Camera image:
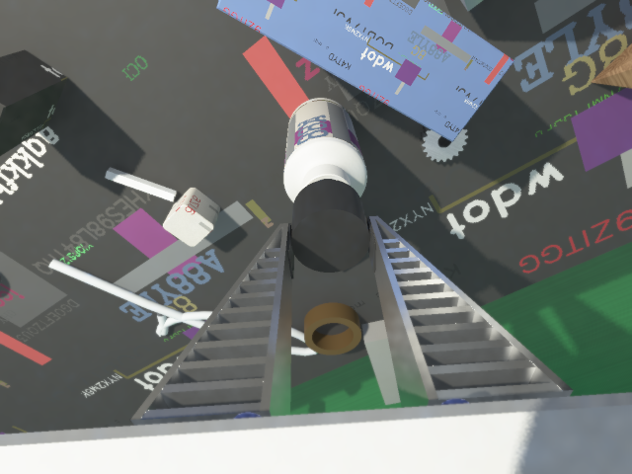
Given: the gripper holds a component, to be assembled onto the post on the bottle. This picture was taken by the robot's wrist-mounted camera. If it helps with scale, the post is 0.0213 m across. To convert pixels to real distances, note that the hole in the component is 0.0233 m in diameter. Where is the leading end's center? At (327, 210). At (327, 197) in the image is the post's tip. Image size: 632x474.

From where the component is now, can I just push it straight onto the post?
Yes. It's lined up and straight, so slide it straight on.
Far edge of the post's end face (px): (329, 217)
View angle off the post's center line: 30°
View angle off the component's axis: 32°
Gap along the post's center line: 9.8 mm
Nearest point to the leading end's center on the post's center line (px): (328, 209)
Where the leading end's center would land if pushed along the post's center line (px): (326, 198)
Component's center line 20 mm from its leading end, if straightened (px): (330, 239)
